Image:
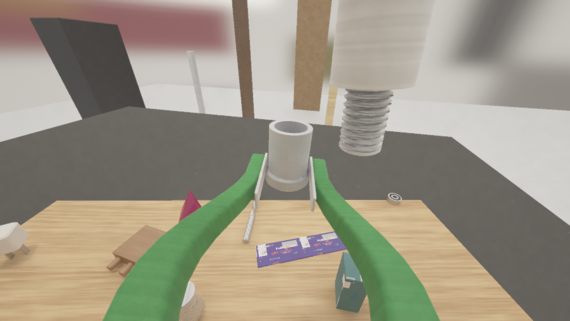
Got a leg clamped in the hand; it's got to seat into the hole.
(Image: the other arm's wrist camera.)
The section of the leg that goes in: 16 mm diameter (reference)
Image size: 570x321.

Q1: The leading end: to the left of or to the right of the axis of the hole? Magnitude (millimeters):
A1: 30.4 mm right
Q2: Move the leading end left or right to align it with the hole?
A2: Left
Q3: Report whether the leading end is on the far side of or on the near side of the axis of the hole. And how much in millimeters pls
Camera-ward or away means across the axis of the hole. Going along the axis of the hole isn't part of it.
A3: 16.1 mm to the near side
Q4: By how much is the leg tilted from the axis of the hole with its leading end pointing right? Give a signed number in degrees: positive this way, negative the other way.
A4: +6
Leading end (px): (359, 147)
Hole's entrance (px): (291, 126)
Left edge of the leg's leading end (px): (340, 146)
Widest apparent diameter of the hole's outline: 34 px
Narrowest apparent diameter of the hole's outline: 12 px
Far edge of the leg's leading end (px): (357, 139)
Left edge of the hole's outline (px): (274, 124)
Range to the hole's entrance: 9.6 cm
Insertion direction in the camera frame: [-0.06, 0.86, 0.51]
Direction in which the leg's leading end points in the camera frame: [0.04, 0.87, 0.49]
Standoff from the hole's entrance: 1.6 mm
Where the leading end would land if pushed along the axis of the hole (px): (358, 150)
